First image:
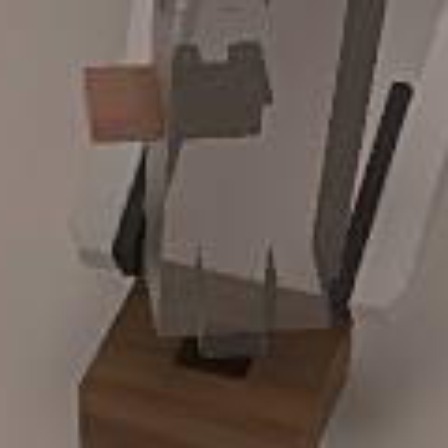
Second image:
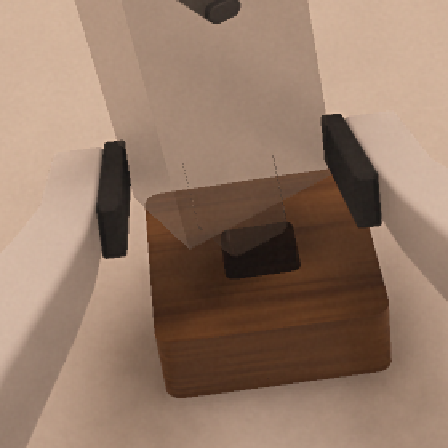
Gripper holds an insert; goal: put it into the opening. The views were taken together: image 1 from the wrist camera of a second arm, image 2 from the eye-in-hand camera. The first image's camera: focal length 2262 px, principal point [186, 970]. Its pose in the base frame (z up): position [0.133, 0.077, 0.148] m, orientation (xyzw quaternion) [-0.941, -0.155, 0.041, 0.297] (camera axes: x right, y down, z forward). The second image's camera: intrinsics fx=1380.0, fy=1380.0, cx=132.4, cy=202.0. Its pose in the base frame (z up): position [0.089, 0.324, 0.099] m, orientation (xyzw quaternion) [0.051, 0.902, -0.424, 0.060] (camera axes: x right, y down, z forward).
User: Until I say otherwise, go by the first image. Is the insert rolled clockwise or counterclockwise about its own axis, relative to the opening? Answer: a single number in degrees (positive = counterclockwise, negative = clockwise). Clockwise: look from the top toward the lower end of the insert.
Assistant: 27
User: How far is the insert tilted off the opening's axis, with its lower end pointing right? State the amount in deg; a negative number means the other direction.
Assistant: -3
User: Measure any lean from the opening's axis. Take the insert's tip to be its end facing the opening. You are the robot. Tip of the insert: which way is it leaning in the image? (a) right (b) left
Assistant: b
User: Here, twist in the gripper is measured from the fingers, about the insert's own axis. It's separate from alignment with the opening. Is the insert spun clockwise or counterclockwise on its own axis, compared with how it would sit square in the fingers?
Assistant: counterclockwise
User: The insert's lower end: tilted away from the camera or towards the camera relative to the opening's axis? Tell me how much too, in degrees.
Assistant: 5 deg away
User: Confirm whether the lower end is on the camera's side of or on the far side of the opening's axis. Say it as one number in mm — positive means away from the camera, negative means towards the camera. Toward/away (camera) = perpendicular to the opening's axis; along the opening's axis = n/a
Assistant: -0.7
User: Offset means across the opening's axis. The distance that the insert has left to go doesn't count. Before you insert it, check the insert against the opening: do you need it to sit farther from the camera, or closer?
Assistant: Farther
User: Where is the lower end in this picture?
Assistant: [230, 333]
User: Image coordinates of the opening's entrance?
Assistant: [218, 349]
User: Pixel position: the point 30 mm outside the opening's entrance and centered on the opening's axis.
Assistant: [228, 42]
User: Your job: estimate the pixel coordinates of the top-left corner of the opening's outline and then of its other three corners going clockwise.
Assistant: [194, 317], [266, 333], [243, 381], [170, 364]
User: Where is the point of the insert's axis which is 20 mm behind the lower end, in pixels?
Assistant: [250, 149]
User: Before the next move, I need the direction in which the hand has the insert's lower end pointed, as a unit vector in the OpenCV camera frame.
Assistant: [-0.06, 0.49, 0.87]
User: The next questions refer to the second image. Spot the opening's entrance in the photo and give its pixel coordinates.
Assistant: [259, 250]
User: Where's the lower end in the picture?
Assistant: [243, 230]
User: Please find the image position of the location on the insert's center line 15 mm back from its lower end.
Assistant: [211, 90]
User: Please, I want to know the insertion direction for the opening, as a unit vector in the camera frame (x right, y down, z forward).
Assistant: [0.15, 0.76, 0.63]
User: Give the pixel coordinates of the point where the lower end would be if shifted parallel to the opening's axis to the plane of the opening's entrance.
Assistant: [246, 249]
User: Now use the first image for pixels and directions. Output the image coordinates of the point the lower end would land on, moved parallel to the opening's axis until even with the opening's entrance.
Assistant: [230, 354]
